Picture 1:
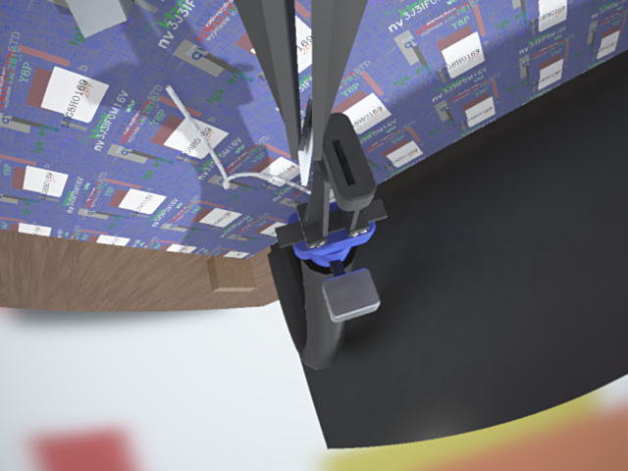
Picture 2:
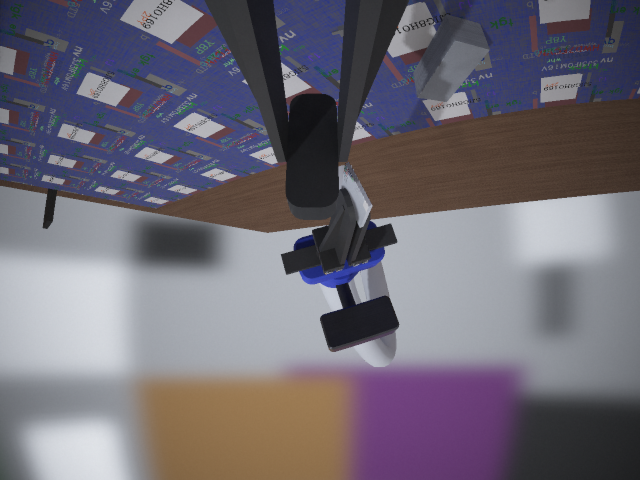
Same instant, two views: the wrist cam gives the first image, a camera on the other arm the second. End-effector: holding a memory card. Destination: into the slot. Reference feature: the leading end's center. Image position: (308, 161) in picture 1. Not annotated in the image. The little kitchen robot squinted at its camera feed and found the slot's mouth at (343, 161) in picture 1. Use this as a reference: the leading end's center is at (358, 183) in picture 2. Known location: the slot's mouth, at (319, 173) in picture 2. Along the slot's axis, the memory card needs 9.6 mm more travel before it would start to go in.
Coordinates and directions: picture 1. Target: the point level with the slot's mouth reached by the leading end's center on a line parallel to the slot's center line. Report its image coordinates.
(308, 171)

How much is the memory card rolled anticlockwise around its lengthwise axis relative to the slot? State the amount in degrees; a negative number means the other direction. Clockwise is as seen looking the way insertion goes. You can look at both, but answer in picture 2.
-24

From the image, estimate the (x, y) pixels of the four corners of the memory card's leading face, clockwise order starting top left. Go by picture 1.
(309, 139), (314, 139), (306, 186), (301, 185)

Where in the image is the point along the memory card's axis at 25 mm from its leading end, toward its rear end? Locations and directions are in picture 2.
(353, 203)

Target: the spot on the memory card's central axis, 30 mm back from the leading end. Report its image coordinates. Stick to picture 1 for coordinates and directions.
(306, 126)

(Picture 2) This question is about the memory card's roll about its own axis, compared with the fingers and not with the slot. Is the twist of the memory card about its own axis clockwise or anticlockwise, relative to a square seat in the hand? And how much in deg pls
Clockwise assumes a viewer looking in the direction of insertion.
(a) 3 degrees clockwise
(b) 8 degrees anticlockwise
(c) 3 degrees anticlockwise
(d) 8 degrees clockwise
d

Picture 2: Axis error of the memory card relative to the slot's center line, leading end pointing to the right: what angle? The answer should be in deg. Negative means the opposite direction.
0

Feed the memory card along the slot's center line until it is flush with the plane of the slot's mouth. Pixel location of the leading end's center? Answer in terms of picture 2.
(361, 174)

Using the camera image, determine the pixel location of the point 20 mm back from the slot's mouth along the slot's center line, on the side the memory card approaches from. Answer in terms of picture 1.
(347, 140)

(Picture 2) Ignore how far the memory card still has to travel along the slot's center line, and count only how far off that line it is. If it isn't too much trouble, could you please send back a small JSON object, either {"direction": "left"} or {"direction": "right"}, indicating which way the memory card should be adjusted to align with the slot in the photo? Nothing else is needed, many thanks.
{"direction": "left"}

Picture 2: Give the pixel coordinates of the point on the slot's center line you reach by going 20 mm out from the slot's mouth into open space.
(319, 191)

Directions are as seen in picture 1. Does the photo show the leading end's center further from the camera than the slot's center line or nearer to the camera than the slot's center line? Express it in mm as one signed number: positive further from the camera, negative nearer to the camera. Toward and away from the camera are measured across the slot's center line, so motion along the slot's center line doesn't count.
-6.5
